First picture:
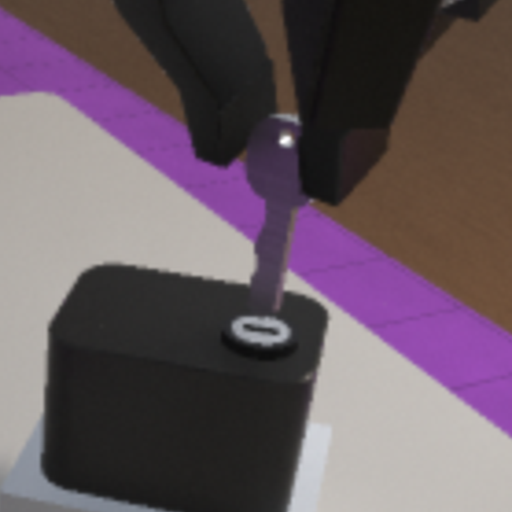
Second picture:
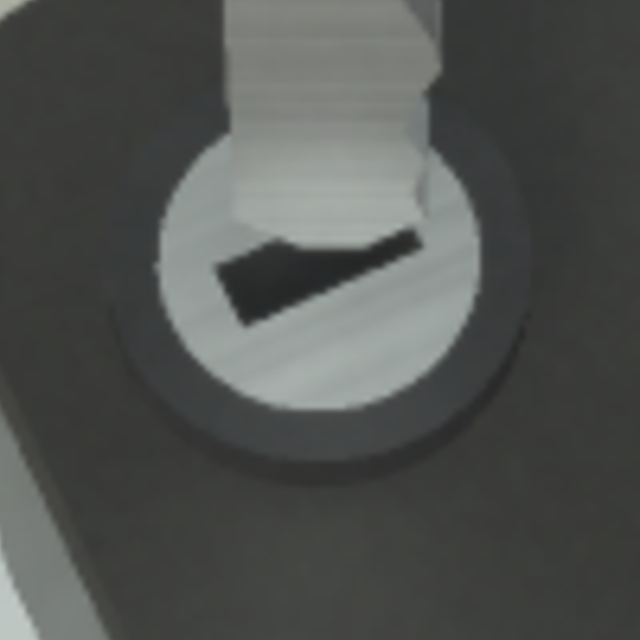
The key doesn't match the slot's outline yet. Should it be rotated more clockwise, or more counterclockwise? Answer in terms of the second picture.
It should be rotated more counterclockwise.

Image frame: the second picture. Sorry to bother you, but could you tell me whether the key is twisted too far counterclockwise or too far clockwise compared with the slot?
Clockwise
